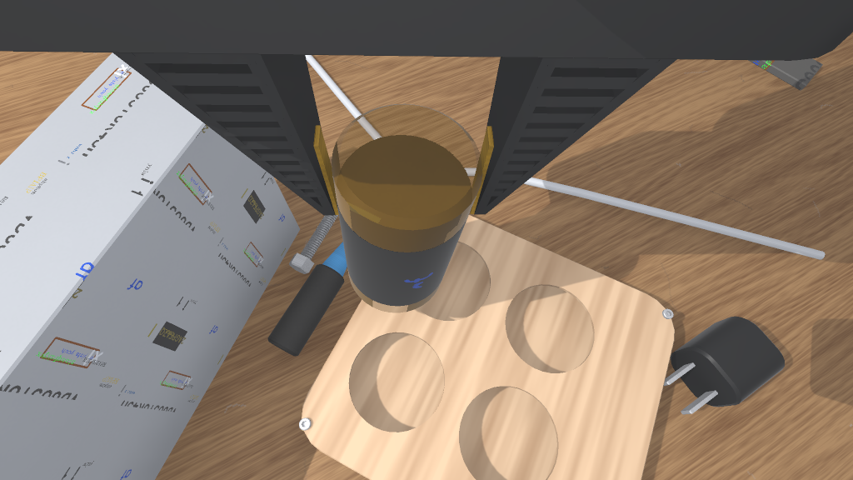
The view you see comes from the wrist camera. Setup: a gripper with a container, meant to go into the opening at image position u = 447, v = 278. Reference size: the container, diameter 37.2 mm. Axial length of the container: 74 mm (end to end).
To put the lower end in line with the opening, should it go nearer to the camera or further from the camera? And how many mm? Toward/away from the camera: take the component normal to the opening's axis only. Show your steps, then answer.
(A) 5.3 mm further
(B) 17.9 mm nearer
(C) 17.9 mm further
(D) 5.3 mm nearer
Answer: Lower end at (395, 268), opening at (447, 278)
Gap along the axis ≈ 20.1 mm
Pushed straight in, it lands at (397, 285)
Its miss has a component of 11.4 px nearer to the camera
Scale that way ≈ 2.14 px/mm
Offset = 11.4 / 2.14 = 5.3 mm
So: A
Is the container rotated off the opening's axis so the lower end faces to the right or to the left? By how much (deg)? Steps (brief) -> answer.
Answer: Lower end at (395, 268)
50 mm back along its center line: (403, 206)
If it were straight, that would be at (391, 206)
The difference has a component of 11.4 px to the right
At about 3.43 px/mm, that's 11.4 / 3.43 = 3.3 mm
Its top leans asin(3.3 / 50) = 4° that way, so its lower end points to the left
So: 4° left
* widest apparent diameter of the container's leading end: 84 px
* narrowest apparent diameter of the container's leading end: 78 px
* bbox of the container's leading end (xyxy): [354, 231, 437, 308]
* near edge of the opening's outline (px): (444, 320)
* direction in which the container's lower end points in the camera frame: [-0.11, 0.42, 0.90]
